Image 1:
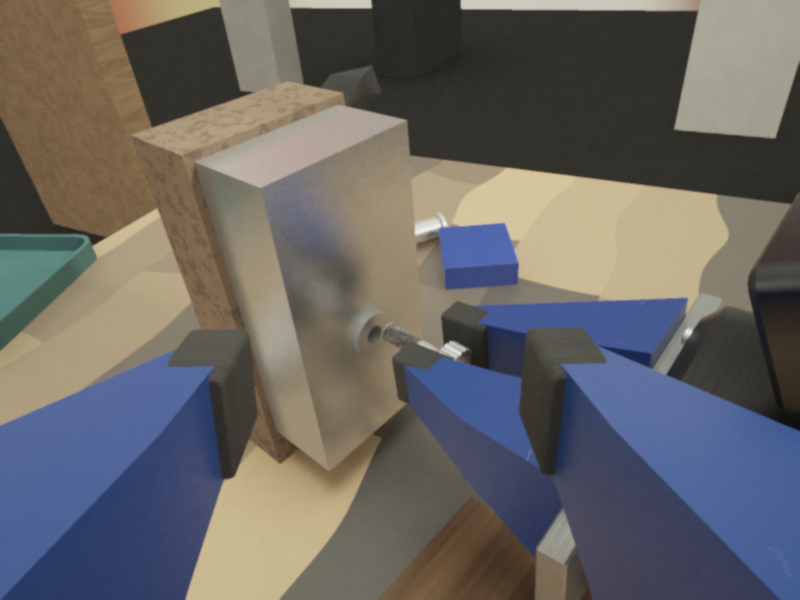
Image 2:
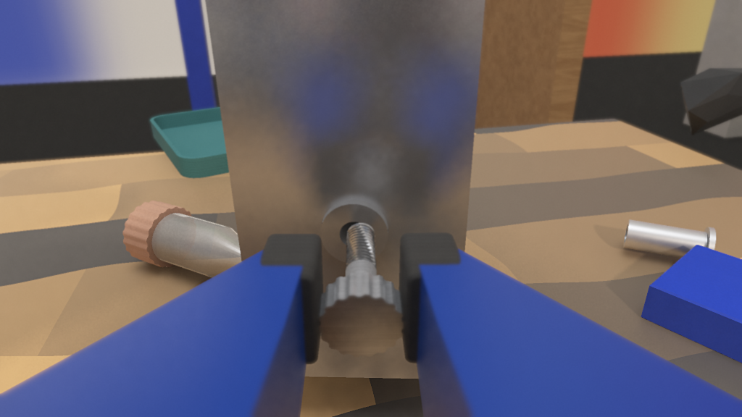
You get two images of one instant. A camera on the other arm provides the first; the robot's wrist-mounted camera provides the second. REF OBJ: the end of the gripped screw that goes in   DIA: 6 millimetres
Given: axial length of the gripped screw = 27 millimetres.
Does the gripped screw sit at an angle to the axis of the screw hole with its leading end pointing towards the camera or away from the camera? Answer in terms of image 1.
Towards

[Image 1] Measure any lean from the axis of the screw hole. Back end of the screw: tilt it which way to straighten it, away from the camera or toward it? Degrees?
Toward the camera, 7°
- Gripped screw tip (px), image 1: [387, 330]
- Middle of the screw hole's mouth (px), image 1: [374, 334]
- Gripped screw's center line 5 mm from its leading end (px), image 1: [399, 337]
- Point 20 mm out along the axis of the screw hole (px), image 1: [422, 360]
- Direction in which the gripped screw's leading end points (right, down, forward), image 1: [-0.78, -0.41, 0.47]
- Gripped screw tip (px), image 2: [360, 233]
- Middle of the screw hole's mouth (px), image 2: [354, 234]
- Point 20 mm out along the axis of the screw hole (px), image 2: [346, 286]
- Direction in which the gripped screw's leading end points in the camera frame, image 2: [-0.02, -0.53, 0.85]
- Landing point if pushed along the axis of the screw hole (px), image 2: [361, 224]
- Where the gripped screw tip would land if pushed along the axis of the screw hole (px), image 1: [377, 326]

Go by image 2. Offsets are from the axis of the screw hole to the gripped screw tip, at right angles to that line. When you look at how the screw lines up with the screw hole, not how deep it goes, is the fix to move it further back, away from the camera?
Yes

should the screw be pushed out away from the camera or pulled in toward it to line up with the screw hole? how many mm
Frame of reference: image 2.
pushed out away from the camera, 2.7 mm
